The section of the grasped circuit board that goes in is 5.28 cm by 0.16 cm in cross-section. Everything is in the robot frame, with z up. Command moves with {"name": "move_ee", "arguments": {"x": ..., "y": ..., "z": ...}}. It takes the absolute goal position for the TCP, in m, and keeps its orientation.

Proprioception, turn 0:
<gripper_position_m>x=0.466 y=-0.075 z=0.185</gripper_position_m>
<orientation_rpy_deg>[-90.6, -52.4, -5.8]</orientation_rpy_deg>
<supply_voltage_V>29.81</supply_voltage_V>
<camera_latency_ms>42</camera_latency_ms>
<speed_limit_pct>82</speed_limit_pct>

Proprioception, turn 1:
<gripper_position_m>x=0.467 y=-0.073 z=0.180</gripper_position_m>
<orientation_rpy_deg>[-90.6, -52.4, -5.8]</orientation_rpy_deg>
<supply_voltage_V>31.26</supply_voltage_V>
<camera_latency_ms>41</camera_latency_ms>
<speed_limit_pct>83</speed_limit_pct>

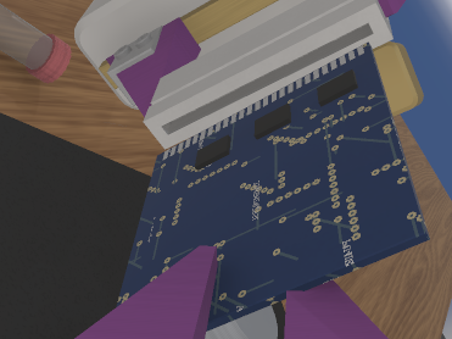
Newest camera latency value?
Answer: 41 ms
